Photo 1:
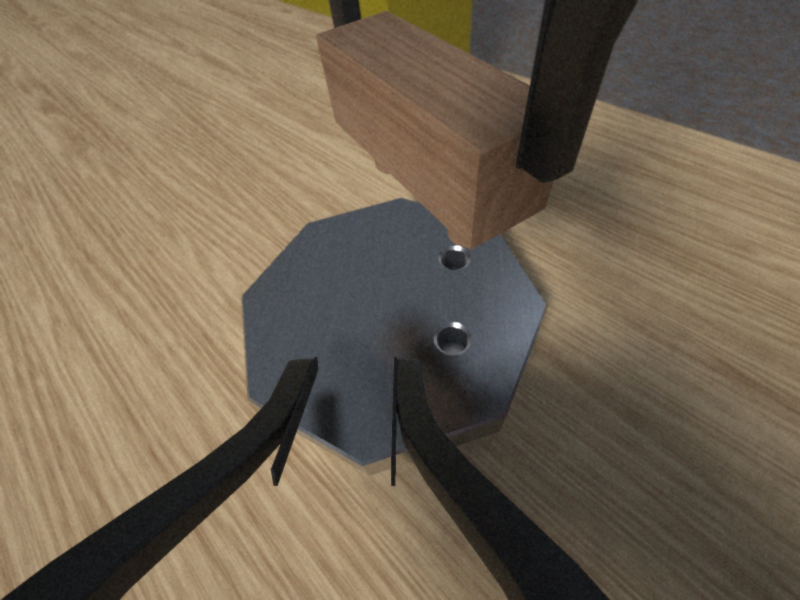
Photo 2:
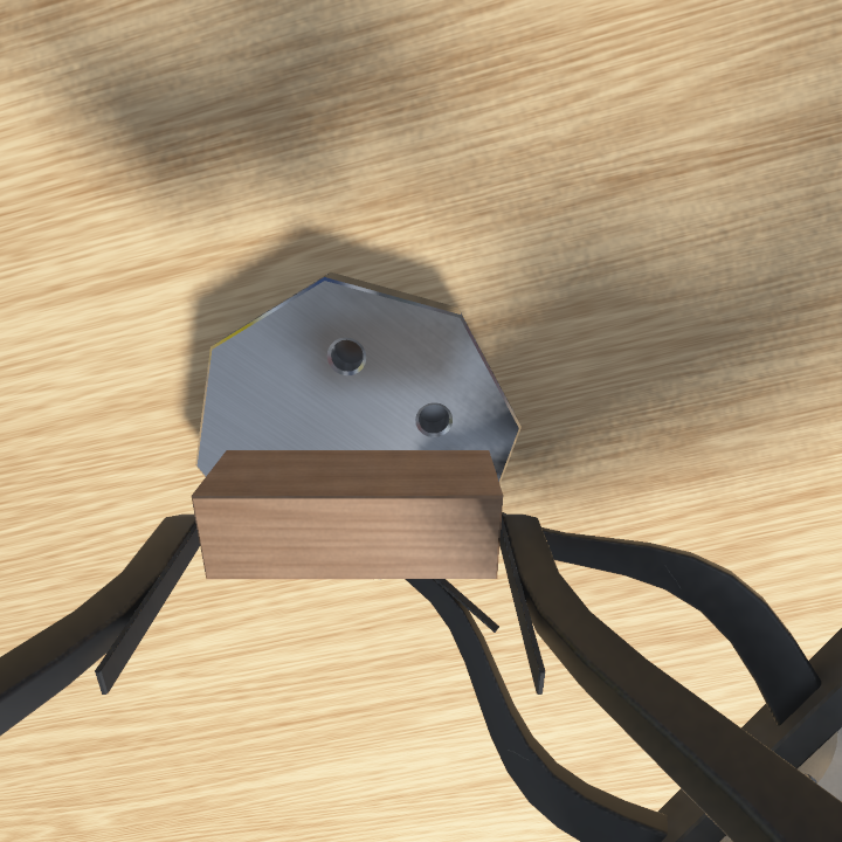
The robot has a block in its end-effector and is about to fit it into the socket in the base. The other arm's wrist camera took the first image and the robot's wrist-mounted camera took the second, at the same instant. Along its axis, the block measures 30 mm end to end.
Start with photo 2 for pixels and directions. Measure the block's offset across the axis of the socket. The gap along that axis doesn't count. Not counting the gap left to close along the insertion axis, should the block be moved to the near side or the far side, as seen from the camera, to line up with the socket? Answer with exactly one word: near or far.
near
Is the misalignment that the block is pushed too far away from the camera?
Yes
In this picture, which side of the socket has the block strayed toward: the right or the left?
It has strayed toward the left.
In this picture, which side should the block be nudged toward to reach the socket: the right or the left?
It should be nudged toward the right.
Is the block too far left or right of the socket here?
left
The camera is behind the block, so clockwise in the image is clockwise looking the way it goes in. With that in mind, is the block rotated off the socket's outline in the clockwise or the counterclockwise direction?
It's rotated off in the counterclockwise direction.
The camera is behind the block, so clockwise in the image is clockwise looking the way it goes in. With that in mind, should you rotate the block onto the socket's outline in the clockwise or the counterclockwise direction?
Rotate it in the clockwise direction.
